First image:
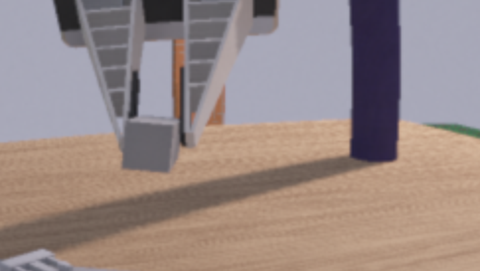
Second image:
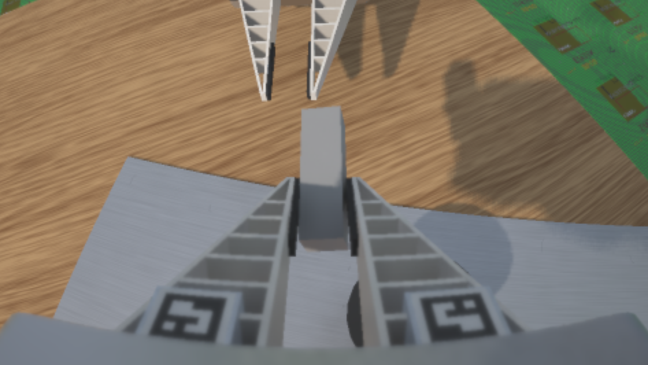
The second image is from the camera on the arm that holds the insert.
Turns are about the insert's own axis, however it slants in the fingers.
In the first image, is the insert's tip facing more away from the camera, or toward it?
Toward

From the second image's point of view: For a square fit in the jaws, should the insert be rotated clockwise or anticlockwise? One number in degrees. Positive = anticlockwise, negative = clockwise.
-9

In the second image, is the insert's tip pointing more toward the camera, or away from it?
Away
